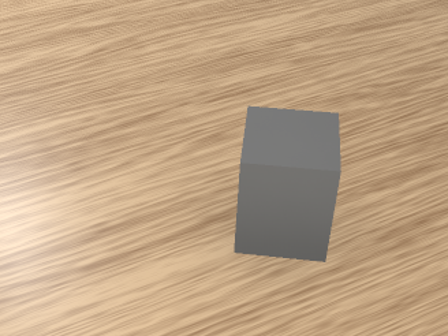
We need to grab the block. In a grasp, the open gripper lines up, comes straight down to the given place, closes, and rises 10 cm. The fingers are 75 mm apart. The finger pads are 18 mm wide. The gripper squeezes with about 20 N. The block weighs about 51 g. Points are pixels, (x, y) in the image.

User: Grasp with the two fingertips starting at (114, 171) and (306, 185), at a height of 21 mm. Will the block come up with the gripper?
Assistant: No
